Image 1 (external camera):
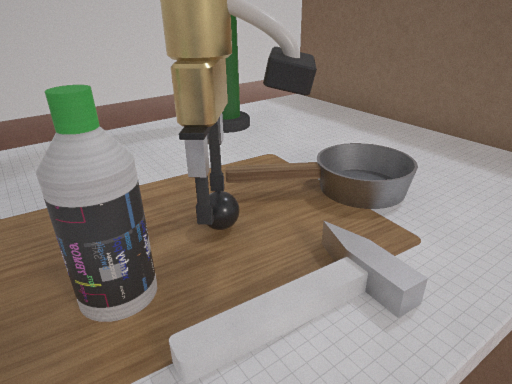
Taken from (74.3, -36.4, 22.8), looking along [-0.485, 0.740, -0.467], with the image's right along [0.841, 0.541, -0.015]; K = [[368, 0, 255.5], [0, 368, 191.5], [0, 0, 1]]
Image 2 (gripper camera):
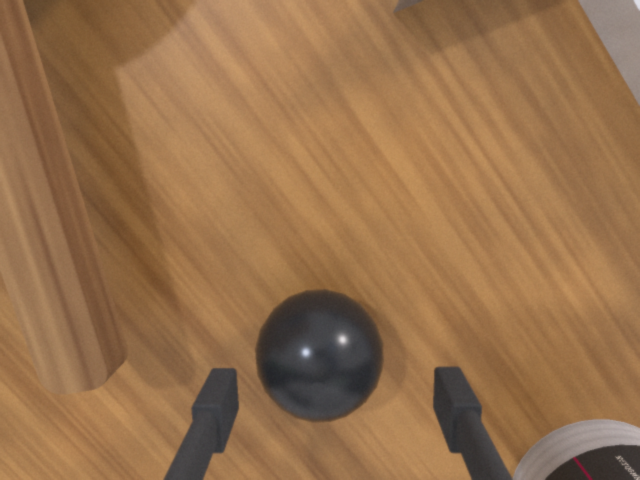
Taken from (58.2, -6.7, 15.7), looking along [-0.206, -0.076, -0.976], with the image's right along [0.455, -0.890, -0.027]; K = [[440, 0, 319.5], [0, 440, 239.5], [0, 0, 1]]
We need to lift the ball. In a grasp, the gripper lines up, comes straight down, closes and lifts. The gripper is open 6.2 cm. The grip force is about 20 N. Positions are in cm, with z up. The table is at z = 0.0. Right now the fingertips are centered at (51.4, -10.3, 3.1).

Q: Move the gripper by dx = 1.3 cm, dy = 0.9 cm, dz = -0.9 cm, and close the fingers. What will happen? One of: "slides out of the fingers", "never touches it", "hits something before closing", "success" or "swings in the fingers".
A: success

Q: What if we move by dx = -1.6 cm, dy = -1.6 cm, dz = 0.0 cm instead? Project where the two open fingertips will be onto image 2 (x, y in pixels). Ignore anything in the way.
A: (263, 447) and (452, 447)
